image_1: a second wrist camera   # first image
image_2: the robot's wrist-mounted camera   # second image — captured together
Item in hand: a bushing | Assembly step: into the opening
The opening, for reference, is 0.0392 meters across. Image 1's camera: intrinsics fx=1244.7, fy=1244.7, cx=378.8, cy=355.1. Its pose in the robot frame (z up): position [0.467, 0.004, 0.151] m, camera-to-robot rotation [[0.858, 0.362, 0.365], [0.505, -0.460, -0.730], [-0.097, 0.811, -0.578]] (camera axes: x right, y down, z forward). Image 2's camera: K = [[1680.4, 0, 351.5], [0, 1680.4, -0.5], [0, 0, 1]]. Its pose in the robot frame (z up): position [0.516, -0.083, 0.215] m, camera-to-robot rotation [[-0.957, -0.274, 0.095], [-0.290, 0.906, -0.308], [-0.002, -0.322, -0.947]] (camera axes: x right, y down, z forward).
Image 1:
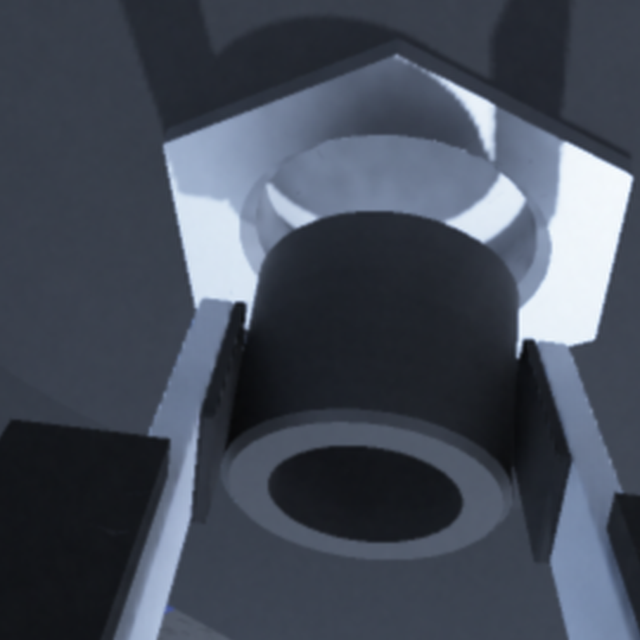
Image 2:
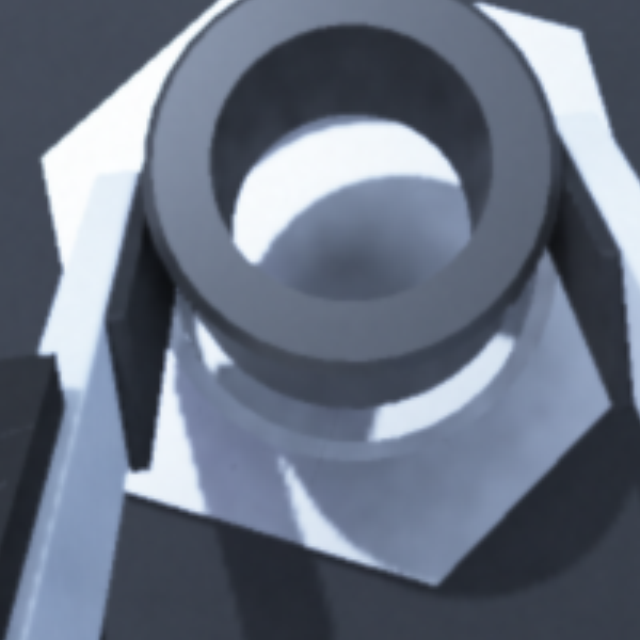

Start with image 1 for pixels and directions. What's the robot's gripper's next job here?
It's lined up and straight, so push it straight in.
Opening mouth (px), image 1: [394, 248]
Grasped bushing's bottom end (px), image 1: [388, 299]
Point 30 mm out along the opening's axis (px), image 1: [372, 432]
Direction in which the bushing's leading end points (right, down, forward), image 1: [0.10, -0.81, 0.58]
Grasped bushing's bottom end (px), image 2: [352, 228]
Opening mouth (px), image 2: [352, 247]
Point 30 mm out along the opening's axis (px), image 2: [352, 185]
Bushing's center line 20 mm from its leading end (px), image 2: [351, 185]
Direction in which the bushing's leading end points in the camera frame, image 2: [0.00, 0.32, 0.95]
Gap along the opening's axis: 8.7 mm
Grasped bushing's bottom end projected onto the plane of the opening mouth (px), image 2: [352, 245]
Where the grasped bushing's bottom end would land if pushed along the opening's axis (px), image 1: [393, 250]
